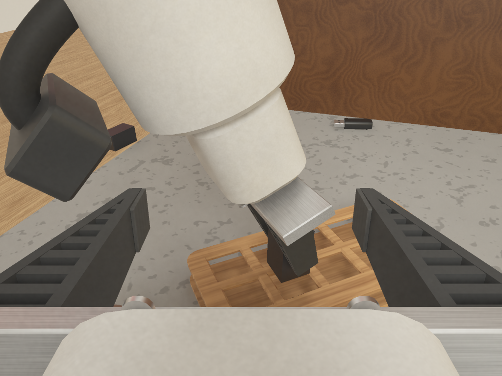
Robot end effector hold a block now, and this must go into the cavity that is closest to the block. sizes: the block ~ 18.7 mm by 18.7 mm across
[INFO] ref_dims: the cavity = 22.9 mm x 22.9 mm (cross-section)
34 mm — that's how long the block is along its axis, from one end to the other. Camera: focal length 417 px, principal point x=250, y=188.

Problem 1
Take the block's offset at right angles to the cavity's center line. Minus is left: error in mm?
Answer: -3.6 mm
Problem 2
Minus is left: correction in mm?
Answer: 3.6 mm
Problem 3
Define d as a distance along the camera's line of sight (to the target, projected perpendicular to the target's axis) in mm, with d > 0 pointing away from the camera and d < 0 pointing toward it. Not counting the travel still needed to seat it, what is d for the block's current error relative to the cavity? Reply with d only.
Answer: -2.2
